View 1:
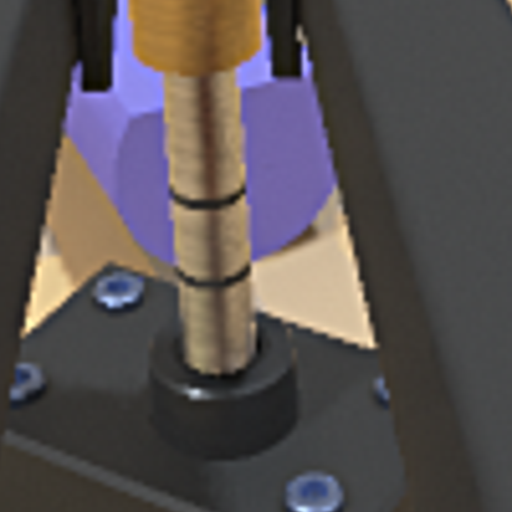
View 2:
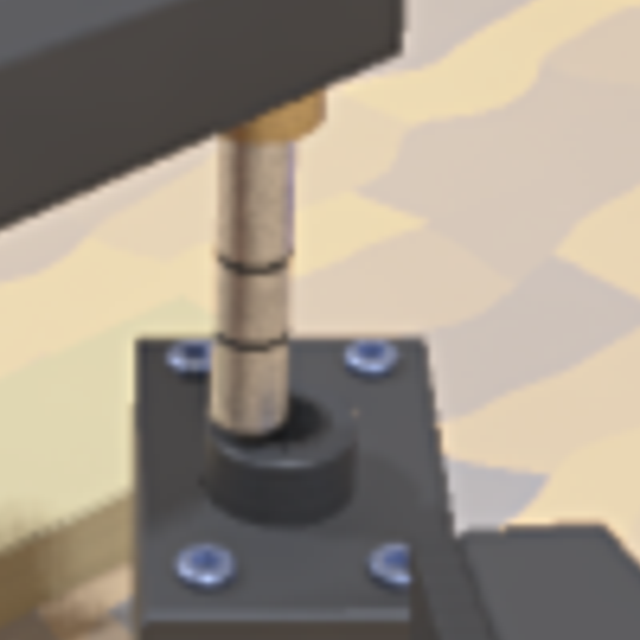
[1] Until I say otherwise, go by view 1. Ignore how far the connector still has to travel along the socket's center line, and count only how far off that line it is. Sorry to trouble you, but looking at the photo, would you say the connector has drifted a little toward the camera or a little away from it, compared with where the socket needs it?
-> toward
